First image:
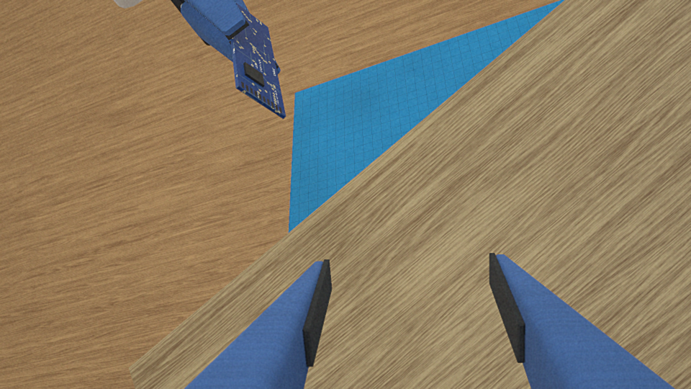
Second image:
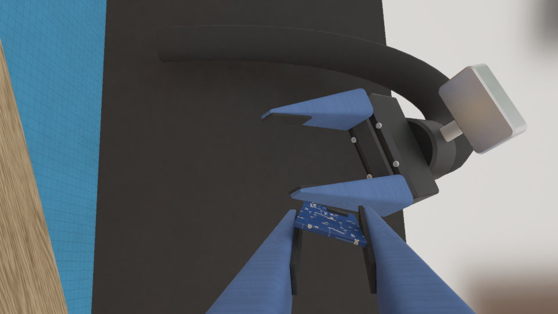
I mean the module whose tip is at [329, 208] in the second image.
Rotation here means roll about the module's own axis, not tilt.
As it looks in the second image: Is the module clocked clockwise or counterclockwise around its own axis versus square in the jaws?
Clockwise

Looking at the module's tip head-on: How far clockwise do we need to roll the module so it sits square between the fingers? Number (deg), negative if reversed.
+18

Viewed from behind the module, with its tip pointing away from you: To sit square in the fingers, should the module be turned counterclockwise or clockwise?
Counterclockwise

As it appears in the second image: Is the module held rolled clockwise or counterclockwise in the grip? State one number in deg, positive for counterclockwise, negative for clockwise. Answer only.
-18
